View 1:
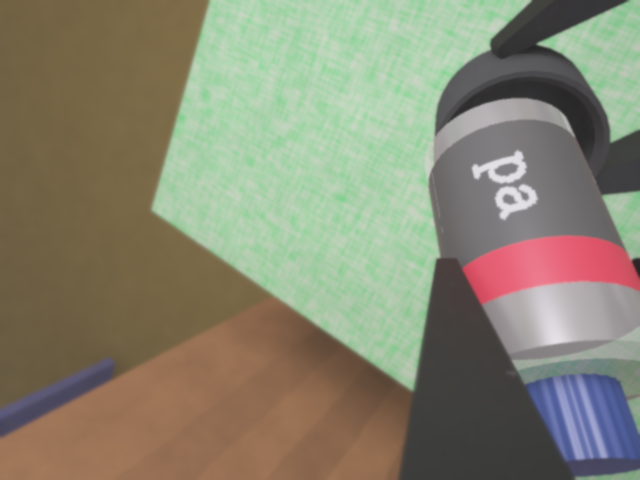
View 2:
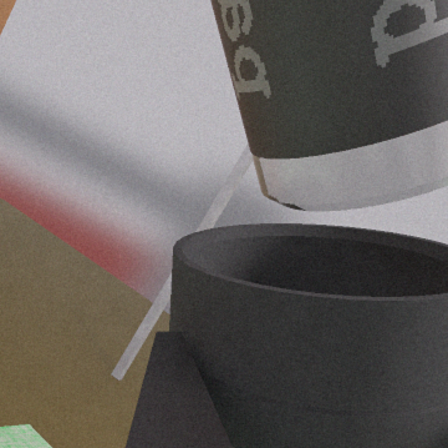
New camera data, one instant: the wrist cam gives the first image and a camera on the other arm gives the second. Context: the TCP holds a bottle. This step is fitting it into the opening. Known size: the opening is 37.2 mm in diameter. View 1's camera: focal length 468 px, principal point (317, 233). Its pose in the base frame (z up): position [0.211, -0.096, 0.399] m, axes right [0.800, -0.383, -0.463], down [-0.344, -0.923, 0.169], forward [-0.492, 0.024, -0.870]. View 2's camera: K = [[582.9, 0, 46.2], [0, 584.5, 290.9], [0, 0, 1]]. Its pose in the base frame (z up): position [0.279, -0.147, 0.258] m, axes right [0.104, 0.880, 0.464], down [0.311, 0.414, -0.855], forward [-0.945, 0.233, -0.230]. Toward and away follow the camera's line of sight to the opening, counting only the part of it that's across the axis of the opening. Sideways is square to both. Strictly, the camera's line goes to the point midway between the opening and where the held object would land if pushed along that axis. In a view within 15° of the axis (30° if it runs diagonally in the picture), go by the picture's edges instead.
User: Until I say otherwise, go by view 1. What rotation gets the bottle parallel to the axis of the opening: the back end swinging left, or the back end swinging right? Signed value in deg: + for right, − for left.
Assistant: -4

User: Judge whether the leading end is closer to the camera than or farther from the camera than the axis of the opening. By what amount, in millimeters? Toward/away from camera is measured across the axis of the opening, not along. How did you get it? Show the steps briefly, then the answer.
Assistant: View 1: leading end at (493, 149), opening at (517, 152)
View 2: leading end at (378, 170), opening at (320, 253)
Let g be the gap along the axis, d the offset away from view 1's camera, and s the offset to the right in view 1
s ≈ -5.2 mm
In view 1 it looks -2.3 mm out along the axis: 0.47 g + 0.88 d + 0.04 s = -2.3
In view 2 it looks 13.0 mm out along the axis: 0.97 g - 0.08 d - 0.22 s = 13.0
Solving: g = 11.5 mm, d = -8.5 mm
Answer: 8.5 mm closer

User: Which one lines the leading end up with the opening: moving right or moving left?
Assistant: Right

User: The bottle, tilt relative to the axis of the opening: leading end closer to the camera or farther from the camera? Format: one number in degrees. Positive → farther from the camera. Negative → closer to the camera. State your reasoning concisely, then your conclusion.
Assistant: If it were straight, the bottle would be seen about 27° from end-on
It's seen about 47° from end-on
Its back end leans 47 - 27 = 20° farther from the camera, so its leading end points closer to the camera
Answer: -20
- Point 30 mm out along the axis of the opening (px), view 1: (532, 216)
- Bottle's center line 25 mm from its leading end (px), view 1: (518, 232)
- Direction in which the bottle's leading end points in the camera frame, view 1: [0.01, -0.81, 0.59]
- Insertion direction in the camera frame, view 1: [0.22, -0.60, 0.77]
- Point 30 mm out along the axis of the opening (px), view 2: (349, 34)
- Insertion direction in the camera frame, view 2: [0.02, 0.95, 0.31]
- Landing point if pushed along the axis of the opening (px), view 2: (367, 245)
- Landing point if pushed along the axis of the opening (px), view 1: (490, 129)
